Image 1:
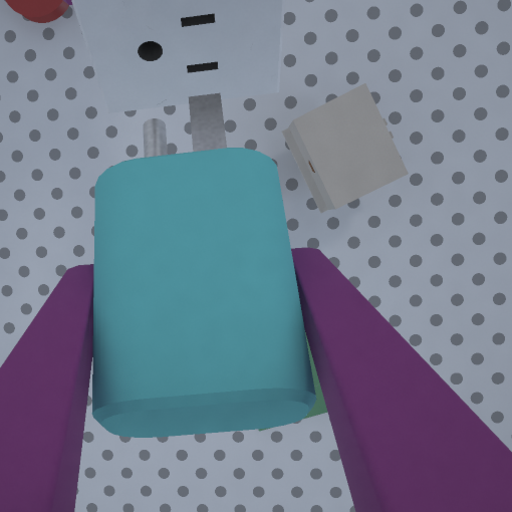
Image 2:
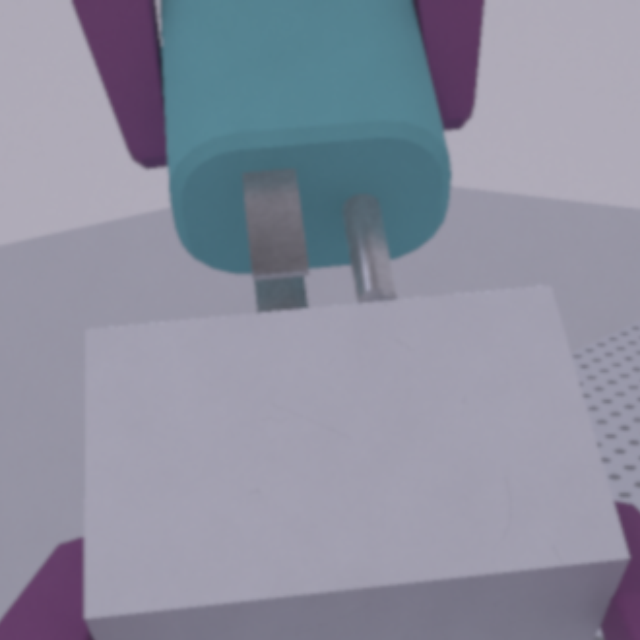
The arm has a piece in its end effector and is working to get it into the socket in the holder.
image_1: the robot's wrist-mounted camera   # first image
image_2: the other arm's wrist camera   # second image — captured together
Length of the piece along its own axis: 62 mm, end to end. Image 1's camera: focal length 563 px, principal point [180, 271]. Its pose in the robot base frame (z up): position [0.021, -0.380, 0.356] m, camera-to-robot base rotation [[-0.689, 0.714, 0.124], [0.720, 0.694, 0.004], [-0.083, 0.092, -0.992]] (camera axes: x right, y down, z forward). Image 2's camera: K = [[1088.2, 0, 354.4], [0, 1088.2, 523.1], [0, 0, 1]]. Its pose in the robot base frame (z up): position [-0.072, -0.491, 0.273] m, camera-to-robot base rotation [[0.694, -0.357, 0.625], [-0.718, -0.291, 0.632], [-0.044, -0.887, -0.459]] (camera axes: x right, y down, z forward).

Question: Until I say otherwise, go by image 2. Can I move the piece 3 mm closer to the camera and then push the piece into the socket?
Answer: Yes. It's already straight, so go ahead.
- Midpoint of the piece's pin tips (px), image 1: [182, 121]
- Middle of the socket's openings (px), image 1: [176, 48]
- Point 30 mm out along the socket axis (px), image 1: [185, 157]
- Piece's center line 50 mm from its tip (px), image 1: [199, 349]
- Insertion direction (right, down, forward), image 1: [-0.06, -0.89, 0.46]
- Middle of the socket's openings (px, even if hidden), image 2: [343, 418]
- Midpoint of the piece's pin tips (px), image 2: [328, 310]
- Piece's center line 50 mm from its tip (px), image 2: [289, 40]
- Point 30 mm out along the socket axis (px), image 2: [314, 216]
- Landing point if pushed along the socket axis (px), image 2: [346, 435]
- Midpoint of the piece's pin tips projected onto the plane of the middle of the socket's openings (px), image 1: [177, 59]

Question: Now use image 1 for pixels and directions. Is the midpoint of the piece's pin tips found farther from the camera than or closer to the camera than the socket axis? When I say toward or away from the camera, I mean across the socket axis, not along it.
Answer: Farther
